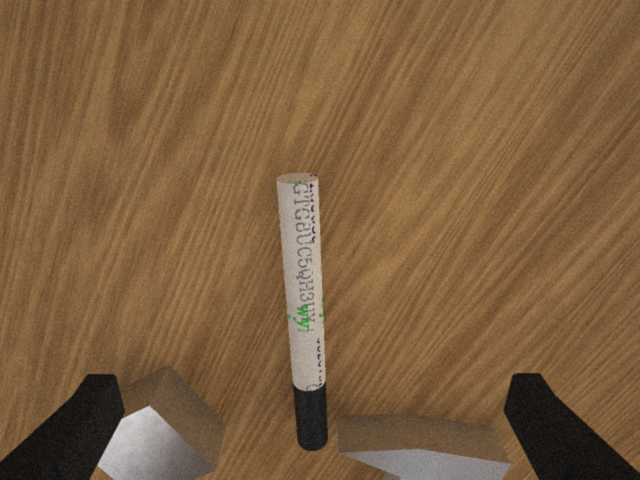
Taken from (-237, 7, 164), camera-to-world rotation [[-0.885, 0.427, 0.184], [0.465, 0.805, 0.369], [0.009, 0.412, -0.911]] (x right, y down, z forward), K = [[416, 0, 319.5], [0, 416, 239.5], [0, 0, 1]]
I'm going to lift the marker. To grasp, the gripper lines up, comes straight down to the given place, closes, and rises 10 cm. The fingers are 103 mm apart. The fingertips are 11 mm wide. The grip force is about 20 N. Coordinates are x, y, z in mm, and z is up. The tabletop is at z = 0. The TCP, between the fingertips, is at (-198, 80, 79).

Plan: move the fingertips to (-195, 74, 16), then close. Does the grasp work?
No.

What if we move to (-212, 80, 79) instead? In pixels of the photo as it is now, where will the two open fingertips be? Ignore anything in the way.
(164, 374) and (558, 373)

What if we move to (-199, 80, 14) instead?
(192, 272) and (442, 272)

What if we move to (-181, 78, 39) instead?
(127, 322) and (413, 321)

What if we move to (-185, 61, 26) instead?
(122, 262) and (399, 263)

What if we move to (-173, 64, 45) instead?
(75, 312) and (378, 312)
